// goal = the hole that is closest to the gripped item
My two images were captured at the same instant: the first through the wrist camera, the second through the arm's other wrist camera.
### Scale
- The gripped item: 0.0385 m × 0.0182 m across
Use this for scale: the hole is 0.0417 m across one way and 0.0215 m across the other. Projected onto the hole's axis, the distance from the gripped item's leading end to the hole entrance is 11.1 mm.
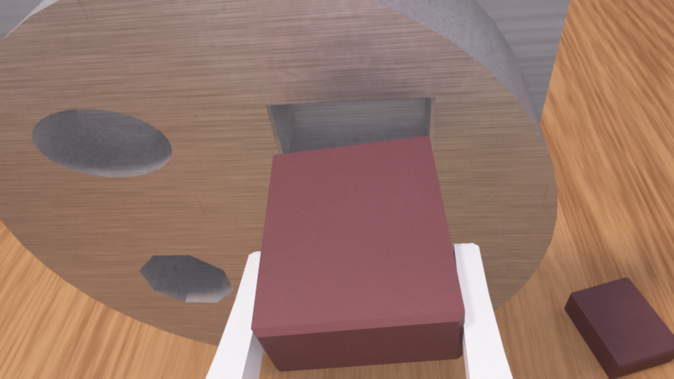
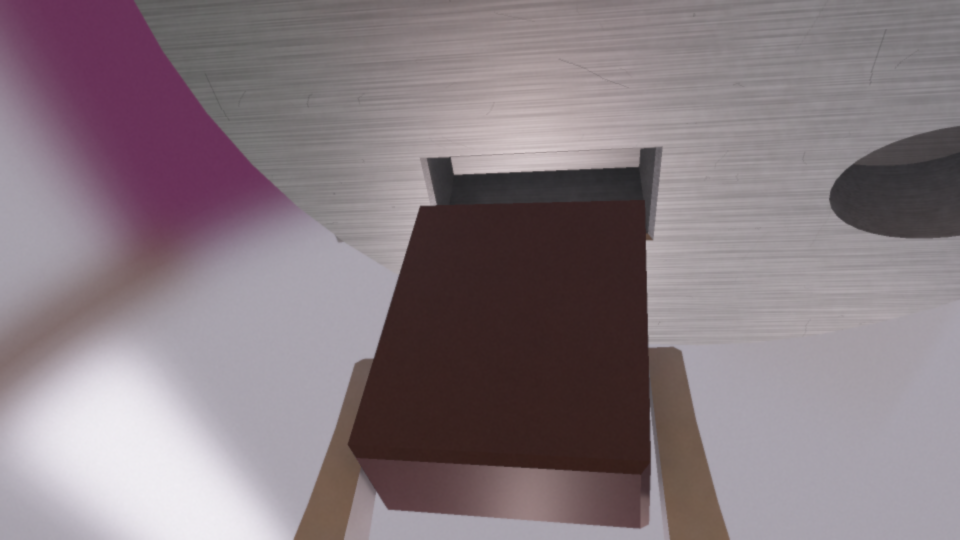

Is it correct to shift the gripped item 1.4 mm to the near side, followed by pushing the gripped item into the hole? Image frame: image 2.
Not yet. That move goes the wrong way. Tilt the gripped item's back end 4 degrees right, pivoting on its leading end. Roll it 3 degrees clockwise, as seen from its back end. Shift the gripped item 1.4 mm to the far side. Then slide it straight in.
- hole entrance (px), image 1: (352, 135)
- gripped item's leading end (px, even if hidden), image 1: (354, 168)
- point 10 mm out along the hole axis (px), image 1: (350, 161)
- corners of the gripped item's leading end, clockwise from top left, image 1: (279, 154), (423, 136), (425, 181), (293, 196)
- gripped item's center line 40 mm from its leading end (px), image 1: (360, 307)
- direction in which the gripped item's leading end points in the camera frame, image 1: [-0.01, -0.73, 0.68]
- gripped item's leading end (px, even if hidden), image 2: (534, 236)
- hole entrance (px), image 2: (541, 200)
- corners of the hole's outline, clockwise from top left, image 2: (425, 161), (656, 151), (648, 237), (443, 243)
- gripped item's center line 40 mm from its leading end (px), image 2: (508, 435)
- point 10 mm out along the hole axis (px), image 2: (541, 237)
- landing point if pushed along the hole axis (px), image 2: (535, 195)
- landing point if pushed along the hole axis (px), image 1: (356, 139)
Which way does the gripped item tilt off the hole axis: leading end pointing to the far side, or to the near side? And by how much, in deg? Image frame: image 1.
0 degrees
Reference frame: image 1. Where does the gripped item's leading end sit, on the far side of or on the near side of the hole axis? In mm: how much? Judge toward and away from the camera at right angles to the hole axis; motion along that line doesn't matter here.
far side, 1.3 mm
